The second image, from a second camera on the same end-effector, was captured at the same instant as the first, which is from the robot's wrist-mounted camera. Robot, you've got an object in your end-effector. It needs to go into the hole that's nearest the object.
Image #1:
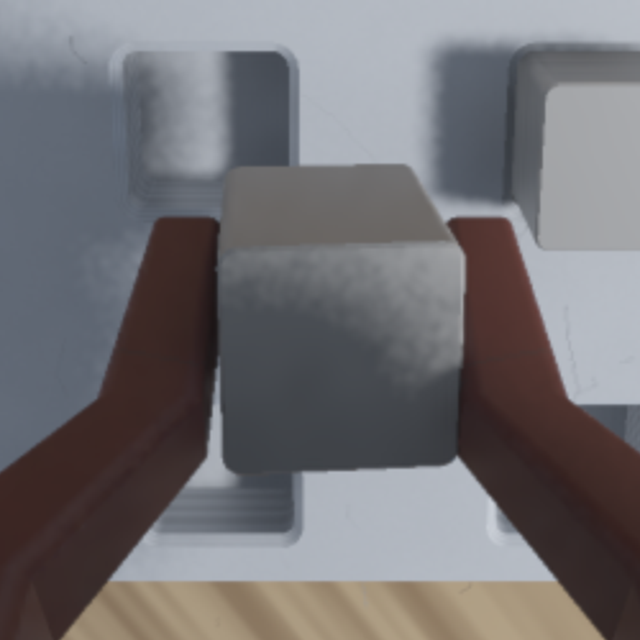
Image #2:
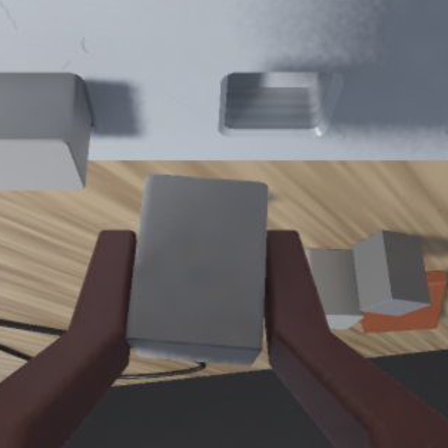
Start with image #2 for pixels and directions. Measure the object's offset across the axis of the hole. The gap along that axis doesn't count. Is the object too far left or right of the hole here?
left
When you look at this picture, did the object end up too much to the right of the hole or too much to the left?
left
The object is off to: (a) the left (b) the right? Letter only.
a
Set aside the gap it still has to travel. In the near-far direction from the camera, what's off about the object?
It's too near the camera.
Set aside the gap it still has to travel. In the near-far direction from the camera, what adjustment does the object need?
Move it farther from the camera.
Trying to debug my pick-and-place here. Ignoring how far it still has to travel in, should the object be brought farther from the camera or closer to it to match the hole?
Farther
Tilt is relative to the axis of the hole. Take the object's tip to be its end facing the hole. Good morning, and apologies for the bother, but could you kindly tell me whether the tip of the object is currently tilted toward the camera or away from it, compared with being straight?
Toward
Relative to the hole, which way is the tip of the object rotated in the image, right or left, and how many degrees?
Right, 5 degrees
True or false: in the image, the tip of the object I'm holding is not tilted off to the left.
True
